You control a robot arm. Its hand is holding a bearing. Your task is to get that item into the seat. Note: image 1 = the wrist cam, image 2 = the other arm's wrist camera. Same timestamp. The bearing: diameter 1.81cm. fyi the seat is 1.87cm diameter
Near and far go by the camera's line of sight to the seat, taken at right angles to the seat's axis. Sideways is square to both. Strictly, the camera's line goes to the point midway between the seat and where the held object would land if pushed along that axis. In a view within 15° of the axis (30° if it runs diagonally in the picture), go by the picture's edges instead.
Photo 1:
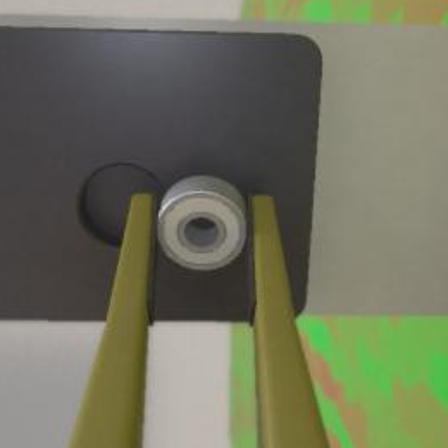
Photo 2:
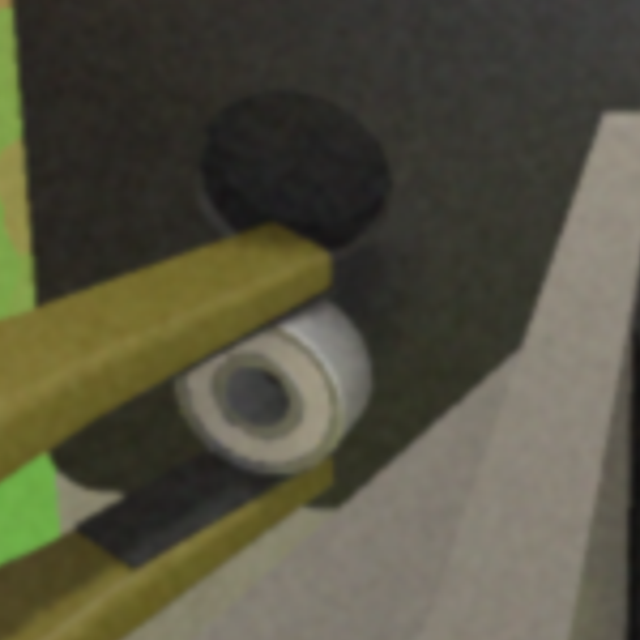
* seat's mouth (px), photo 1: (123, 208)
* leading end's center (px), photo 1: (203, 215)
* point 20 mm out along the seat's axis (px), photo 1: (110, 238)
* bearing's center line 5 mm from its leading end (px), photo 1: (202, 227)
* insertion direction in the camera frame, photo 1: [-0.04, -0.32, 0.95]
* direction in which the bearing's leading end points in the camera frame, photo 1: [0.02, -0.51, 0.86]
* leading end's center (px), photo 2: (287, 361)
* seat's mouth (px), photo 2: (291, 180)
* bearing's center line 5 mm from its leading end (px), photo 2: (266, 386)
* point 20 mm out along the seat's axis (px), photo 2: (245, 287)
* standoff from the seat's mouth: 6.6 mm
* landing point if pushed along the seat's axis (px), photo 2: (301, 325)
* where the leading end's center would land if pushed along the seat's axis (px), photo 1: (203, 206)
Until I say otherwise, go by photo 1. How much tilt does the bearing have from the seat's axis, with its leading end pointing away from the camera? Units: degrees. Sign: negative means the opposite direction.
-13
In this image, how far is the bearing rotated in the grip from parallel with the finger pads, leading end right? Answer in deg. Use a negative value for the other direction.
3
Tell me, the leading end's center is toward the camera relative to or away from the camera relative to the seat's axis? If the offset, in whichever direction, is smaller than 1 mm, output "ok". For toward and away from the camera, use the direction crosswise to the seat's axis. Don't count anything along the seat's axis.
toward
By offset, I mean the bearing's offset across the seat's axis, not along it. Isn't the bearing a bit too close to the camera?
Yes
